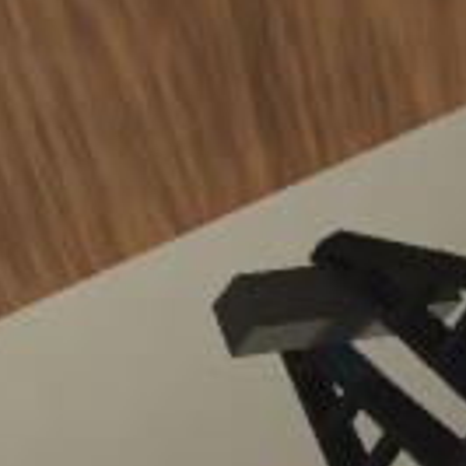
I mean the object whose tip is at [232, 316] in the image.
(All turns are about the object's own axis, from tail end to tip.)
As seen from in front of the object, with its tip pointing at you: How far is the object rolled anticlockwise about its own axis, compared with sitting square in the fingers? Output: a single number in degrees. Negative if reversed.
-14
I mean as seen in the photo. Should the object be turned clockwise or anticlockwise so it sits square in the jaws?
Anticlockwise
